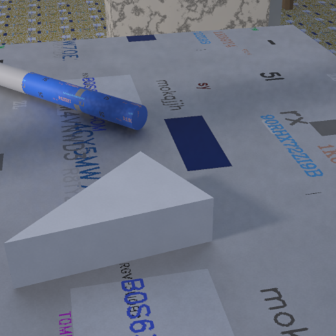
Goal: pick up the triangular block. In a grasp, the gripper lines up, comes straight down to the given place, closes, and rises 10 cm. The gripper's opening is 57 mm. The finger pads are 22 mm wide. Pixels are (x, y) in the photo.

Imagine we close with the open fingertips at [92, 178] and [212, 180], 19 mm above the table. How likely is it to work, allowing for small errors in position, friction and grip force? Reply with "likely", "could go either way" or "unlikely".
could go either way
